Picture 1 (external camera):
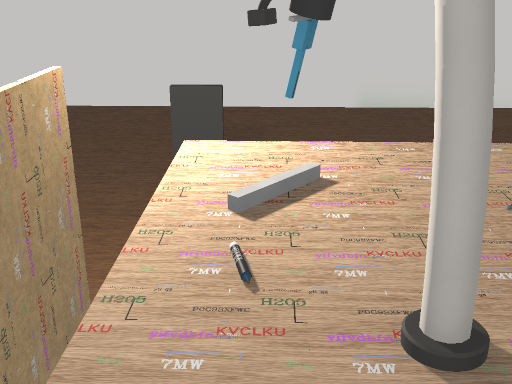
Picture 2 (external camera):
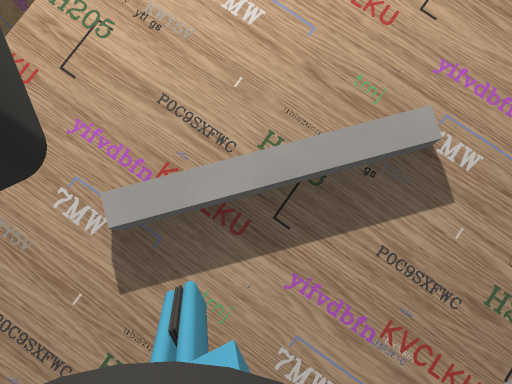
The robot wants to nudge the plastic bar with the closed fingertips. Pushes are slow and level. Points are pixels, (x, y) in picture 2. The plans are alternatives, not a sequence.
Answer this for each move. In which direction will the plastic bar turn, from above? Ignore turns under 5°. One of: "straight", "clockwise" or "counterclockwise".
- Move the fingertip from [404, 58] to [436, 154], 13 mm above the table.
clockwise
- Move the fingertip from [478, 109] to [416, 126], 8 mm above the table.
straight
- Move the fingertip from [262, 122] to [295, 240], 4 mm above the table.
clockwise
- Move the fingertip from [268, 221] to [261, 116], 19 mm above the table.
clockwise
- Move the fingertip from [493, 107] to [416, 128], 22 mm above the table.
straight
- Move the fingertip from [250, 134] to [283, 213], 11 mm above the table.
counterclockwise
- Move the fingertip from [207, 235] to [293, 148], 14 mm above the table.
straight
